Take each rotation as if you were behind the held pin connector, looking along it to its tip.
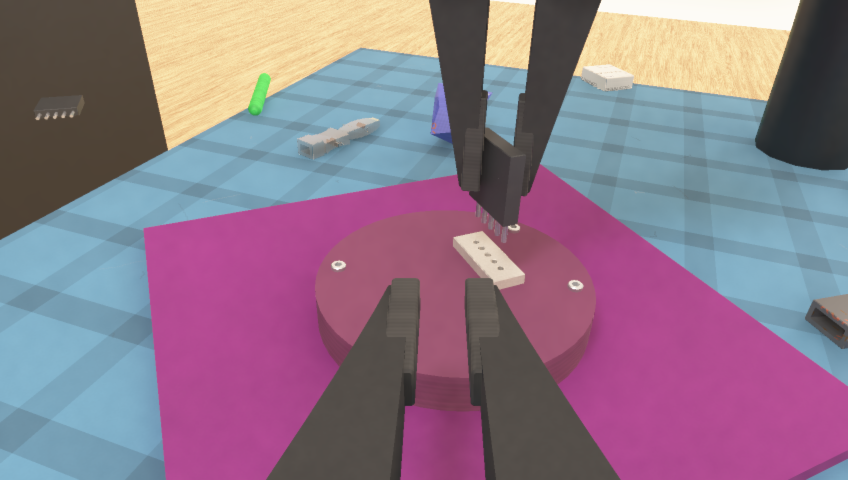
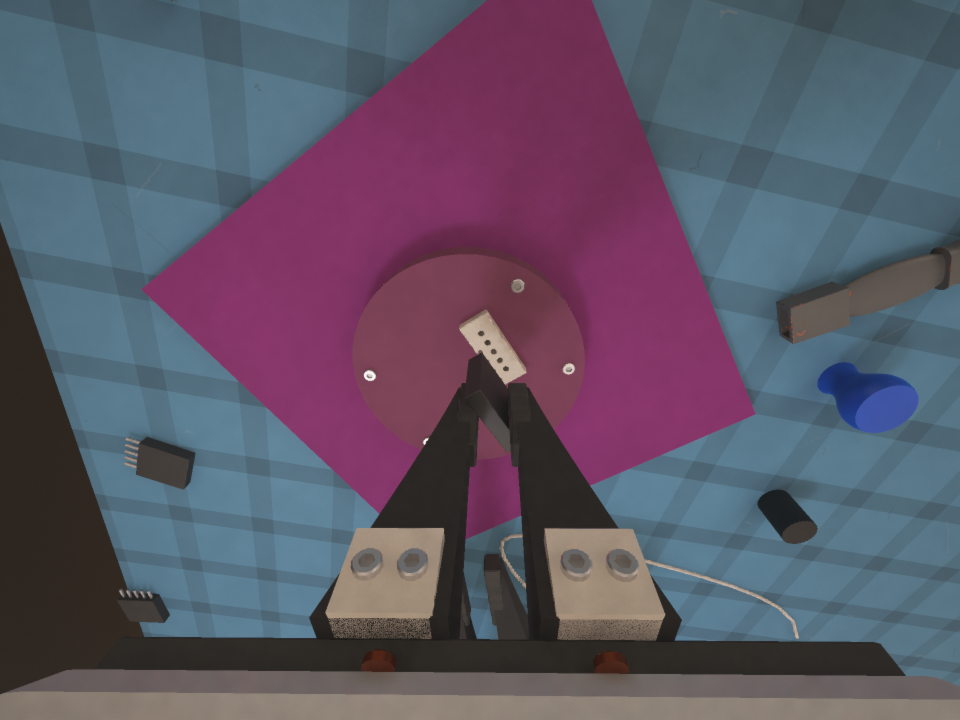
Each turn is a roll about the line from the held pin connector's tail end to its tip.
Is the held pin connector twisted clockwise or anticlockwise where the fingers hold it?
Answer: Anticlockwise
